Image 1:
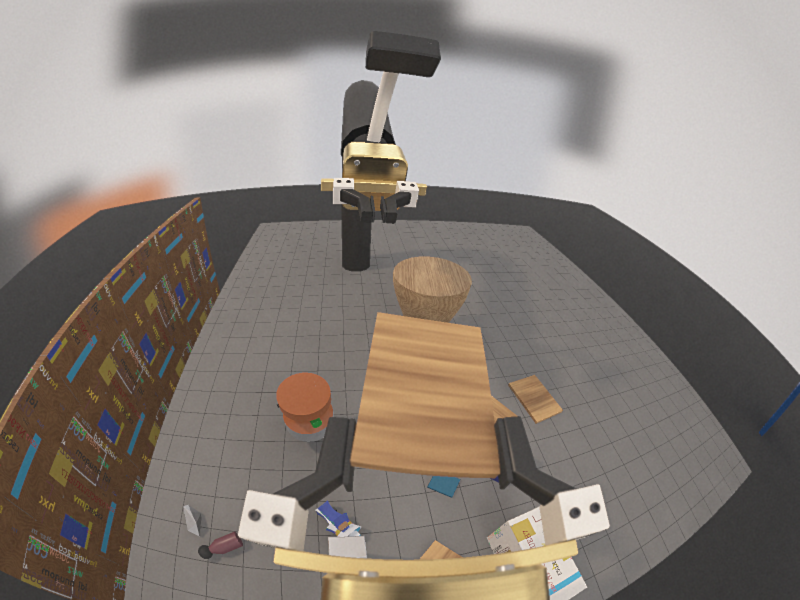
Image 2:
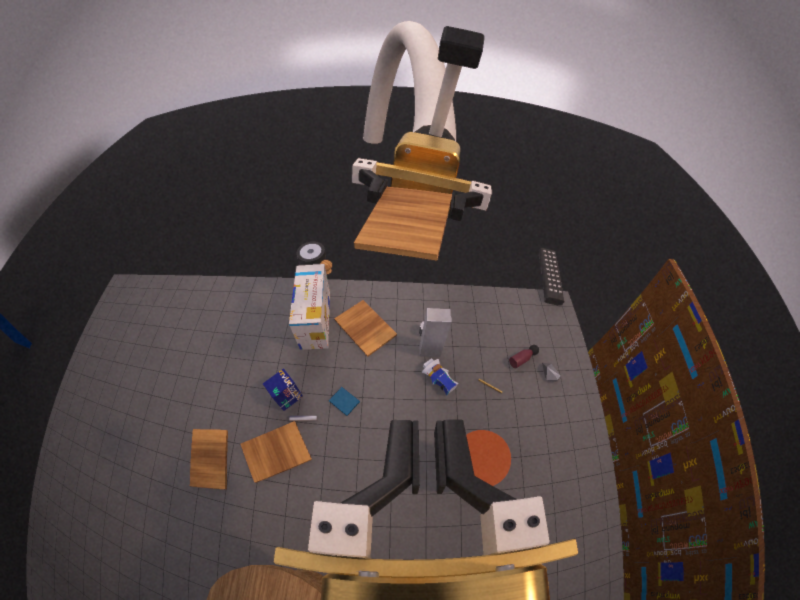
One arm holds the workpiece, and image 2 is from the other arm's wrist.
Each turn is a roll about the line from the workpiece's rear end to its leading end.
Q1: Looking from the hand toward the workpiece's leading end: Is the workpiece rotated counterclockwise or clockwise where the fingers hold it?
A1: clockwise
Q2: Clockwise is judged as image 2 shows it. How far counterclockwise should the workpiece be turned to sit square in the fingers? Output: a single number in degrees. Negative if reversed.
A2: -8
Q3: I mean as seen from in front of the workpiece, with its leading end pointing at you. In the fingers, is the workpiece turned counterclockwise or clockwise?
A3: counterclockwise
